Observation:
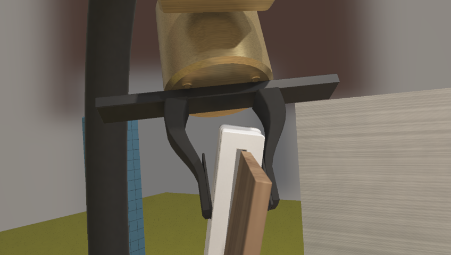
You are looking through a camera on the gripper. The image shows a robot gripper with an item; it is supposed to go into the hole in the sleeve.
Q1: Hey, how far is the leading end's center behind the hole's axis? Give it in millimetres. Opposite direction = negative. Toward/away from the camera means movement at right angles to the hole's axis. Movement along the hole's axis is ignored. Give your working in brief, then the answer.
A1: Leading end at (234, 220), hole at (233, 215)
Gap along the axis ≈ 10.6 mm
Pushed straight in, it lands at (233, 213)
Its miss has a component of 1.8 px toward the viewer
Scale that way ≈ 2.34 px/mm
Offset = 1.8 / 2.34 = 0.8 mm
=> -0.8
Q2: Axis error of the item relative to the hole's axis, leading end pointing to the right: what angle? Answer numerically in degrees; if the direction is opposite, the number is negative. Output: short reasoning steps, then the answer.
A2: Leading end at (234, 220)
30 mm back along its center line: (237, 248)
If it were straight, that would be at (237, 247)
The difference has a component of 0.1 px to the left
At about 3.16 px/mm, that's 0.1 / 3.16 = 0.0 mm
Its rear end leans asin(0.0 / 30) = 0° that way
=> 0
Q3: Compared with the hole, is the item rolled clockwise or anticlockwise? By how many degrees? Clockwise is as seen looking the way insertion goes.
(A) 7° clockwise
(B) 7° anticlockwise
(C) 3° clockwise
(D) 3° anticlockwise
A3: C
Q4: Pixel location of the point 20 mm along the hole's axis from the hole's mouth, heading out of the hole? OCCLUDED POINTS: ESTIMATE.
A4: (235, 230)
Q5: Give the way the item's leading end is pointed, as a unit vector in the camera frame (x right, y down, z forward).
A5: [-0.01, -0.04, 1.00]
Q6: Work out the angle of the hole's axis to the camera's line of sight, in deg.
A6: 16°
